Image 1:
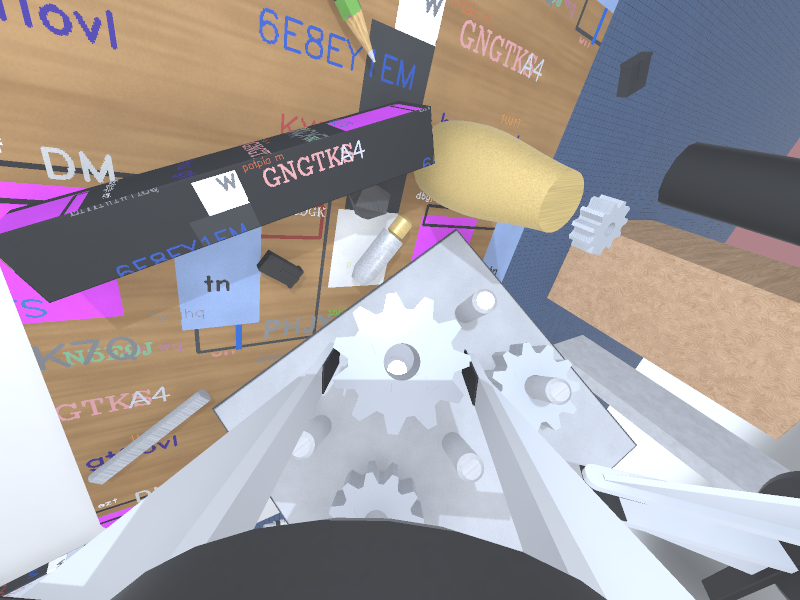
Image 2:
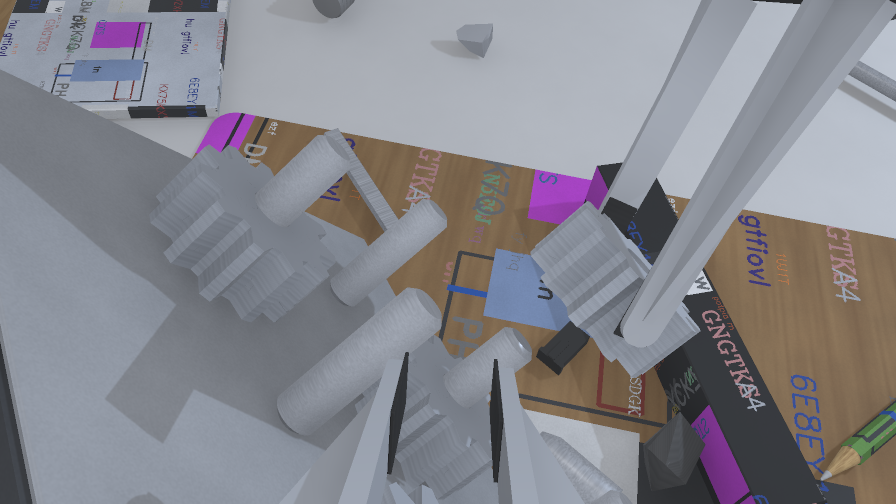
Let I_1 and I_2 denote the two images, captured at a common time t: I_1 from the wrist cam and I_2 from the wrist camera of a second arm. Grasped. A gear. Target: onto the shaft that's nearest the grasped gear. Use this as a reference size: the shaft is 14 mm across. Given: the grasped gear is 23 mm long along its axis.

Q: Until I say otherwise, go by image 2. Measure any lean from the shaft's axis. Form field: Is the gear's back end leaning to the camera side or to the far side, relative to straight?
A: The back end leans 3° to the camera side.
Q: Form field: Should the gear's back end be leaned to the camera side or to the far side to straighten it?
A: The back end should be leaned 3° to the far side.
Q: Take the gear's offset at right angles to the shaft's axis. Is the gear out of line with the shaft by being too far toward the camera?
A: No
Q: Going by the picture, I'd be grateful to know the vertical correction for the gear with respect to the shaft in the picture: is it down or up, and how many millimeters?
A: Up, 5 mm
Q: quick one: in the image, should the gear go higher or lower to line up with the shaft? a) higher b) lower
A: a
